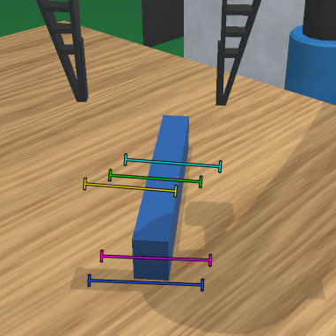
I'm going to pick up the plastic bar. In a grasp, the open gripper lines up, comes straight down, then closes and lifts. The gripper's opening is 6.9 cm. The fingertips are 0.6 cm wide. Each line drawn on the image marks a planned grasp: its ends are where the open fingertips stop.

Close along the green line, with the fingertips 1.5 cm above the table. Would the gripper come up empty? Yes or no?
No
